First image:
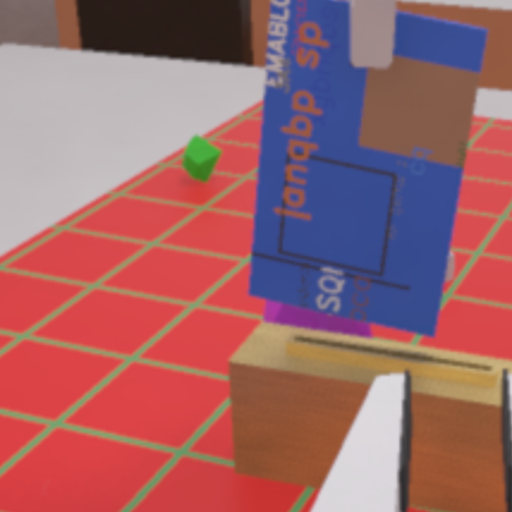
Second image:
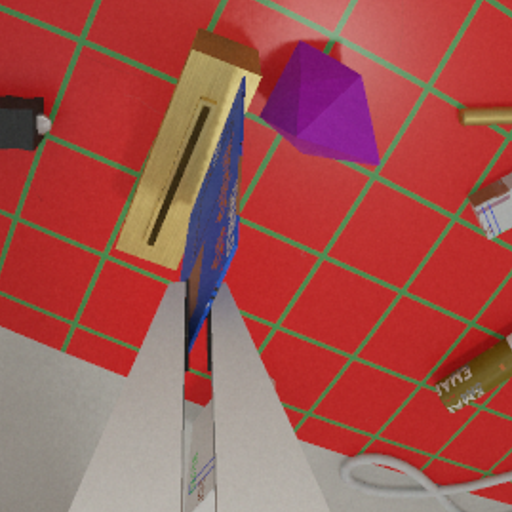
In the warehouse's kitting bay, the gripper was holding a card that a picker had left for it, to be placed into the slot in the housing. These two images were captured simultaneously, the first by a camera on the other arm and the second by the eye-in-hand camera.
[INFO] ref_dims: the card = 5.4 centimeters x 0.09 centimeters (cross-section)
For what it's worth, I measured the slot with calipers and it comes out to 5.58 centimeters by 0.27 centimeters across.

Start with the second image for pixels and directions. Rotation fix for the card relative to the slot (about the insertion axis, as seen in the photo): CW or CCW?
CW
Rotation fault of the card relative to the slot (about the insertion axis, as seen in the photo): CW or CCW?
CCW
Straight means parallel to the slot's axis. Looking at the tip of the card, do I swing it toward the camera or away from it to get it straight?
Away
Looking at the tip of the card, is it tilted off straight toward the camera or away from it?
Toward
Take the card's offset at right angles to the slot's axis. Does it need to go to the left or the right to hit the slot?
left
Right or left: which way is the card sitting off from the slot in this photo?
right
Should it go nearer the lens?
No
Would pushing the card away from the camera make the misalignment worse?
No
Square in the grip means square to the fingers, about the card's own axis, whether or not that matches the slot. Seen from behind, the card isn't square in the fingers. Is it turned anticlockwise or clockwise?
clockwise
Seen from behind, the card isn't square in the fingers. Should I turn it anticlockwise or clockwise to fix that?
anticlockwise
